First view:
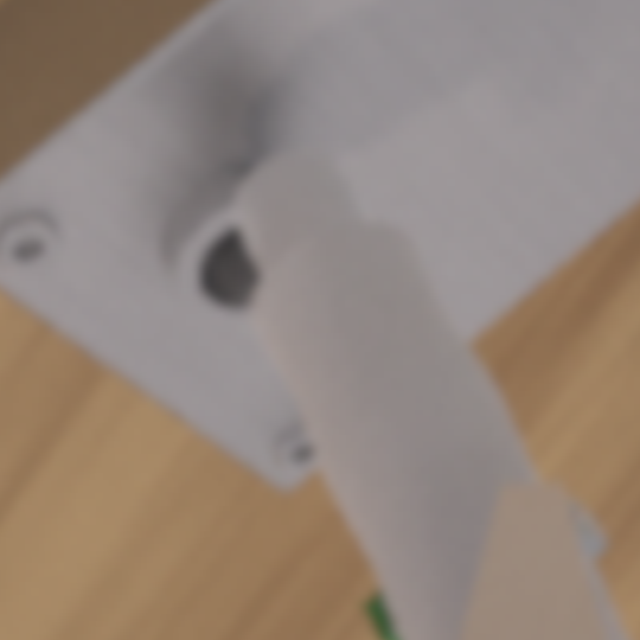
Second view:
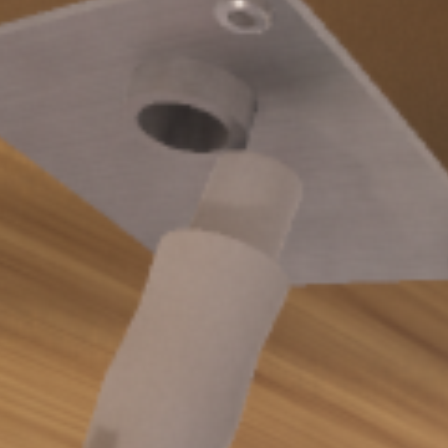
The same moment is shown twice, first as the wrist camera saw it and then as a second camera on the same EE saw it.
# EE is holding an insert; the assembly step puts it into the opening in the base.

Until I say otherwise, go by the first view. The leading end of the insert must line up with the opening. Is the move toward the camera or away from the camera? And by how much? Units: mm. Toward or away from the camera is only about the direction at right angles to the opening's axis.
Away, 7.8 mm
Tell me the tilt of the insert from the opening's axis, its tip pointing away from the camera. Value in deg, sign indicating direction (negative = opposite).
-6
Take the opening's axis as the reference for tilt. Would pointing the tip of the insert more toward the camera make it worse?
Yes
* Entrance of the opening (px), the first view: (253, 263)
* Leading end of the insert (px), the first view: (288, 191)
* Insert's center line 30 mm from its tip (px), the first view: (421, 453)
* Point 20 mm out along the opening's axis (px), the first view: (333, 412)
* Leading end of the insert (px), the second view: (260, 174)
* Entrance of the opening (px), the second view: (183, 128)
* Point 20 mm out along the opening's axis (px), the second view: (137, 287)
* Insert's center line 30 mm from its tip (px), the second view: (166, 414)
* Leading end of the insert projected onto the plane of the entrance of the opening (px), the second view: (265, 156)
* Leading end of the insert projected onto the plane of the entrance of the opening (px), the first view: (278, 174)
